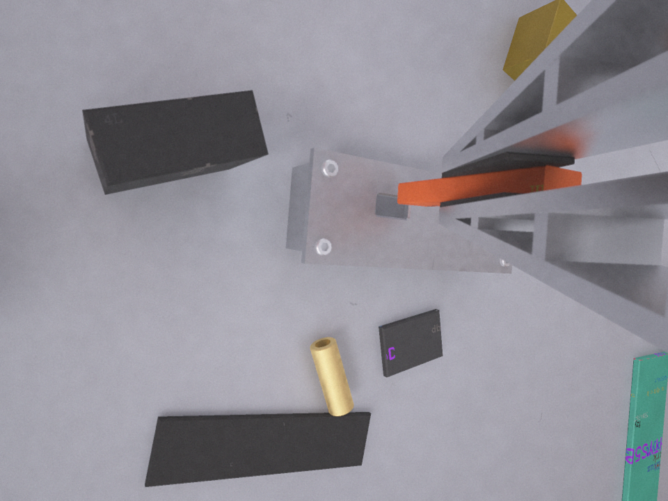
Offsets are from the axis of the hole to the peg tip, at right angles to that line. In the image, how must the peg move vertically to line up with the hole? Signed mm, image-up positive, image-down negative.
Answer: -3.4 mm
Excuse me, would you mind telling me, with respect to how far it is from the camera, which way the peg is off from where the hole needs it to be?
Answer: Too far from the camera
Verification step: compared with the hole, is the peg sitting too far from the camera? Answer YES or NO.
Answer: YES
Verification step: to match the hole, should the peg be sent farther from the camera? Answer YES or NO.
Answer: NO
